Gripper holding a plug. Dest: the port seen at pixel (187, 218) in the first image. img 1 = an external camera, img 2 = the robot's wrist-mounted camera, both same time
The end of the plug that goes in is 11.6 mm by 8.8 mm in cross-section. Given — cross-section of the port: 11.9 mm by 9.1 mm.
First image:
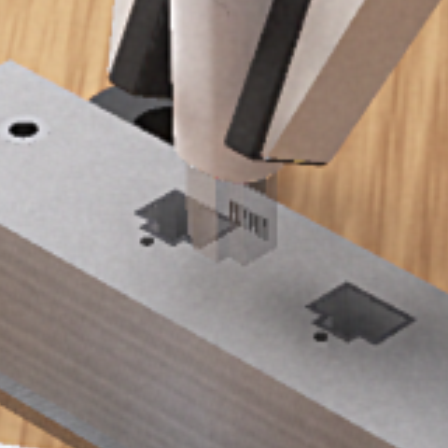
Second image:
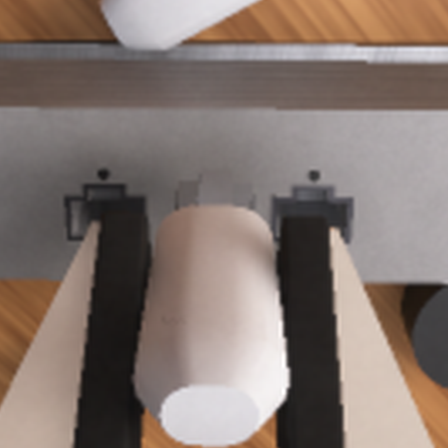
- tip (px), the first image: (232, 242)
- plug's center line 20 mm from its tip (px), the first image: (230, 124)
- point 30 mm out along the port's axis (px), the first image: (183, 44)
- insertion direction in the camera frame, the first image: [-0.03, 0.76, 0.65]
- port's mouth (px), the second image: (311, 220)
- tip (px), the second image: (215, 199)
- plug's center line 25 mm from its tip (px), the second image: (213, 279)
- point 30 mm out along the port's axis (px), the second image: (331, 317)
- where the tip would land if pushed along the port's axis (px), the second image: (215, 180)
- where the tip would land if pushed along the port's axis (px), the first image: (232, 283)
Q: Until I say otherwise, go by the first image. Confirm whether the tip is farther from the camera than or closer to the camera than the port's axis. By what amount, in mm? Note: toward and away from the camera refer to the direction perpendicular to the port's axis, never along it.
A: 17 mm closer
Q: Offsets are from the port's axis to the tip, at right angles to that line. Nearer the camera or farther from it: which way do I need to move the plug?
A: Farther from it.
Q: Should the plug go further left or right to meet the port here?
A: left
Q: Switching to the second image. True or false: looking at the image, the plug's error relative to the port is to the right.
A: False
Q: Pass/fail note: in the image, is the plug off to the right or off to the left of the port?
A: Off to the left
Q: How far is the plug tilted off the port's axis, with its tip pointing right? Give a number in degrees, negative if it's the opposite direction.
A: 0
